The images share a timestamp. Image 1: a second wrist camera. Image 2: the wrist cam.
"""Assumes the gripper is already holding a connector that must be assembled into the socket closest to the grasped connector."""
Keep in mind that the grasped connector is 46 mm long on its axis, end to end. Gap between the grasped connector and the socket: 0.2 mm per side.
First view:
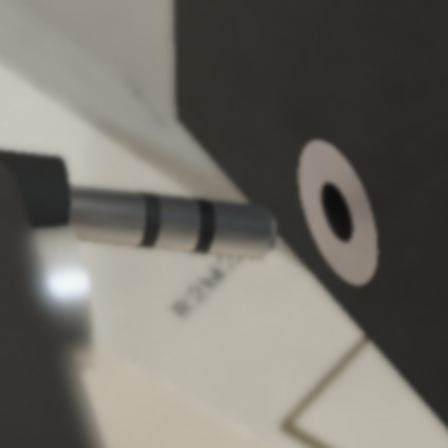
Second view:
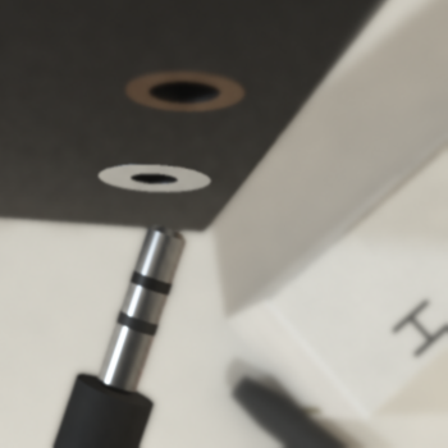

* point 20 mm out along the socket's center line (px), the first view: (39, 292)
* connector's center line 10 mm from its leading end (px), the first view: (116, 216)
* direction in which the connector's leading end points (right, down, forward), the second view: [0.33, -0.95, 0.03]
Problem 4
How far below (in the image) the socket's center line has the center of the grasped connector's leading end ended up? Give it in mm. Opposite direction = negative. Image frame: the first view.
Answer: 0.2
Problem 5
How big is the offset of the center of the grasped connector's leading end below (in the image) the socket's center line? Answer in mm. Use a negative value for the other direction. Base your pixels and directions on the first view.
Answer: 0.2
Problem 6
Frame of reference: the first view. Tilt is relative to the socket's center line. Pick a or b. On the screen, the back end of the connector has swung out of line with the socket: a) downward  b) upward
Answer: b
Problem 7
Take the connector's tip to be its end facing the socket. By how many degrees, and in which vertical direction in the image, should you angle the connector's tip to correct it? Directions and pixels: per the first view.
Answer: 20° up
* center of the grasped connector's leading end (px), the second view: (169, 228)
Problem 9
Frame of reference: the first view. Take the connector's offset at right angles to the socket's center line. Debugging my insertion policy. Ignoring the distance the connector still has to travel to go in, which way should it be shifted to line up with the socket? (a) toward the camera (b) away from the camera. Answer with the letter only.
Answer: a
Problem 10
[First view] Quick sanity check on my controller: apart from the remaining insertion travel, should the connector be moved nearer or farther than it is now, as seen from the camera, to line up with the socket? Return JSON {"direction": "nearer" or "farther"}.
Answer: {"direction": "nearer"}
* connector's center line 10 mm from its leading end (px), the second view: (130, 343)
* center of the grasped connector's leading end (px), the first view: (269, 233)
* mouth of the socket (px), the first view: (337, 212)
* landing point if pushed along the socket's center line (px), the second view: (171, 183)
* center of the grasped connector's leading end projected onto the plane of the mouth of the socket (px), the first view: (324, 218)
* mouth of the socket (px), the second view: (154, 178)
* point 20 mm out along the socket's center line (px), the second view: (143, 430)
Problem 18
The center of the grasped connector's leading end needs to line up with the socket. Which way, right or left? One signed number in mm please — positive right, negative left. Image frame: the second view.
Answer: -1.4
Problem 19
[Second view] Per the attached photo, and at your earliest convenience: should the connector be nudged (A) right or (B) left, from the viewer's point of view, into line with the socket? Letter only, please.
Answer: B
